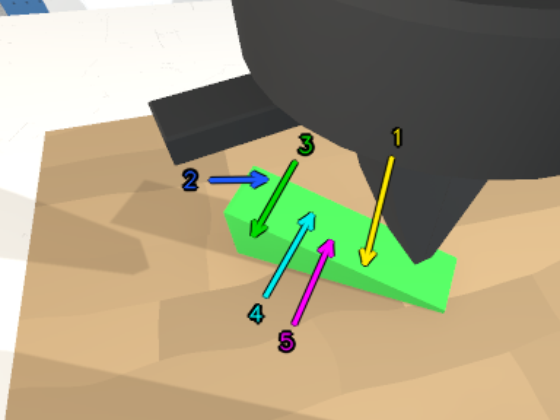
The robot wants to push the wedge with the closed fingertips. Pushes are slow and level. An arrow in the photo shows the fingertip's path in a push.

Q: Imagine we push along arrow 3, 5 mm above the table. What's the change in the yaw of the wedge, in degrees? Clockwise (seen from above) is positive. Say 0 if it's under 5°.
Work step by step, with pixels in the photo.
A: The push goes from (294, 162) to (253, 234).
In the photo, it goes mostly down.
The center of mass is at (318, 236). Projected to the push's height, it's at (319, 243).
The push's line passes left of the center of mass.
Pushing down, left of the center of mass, turns it counterclockwise.
Answer: -34
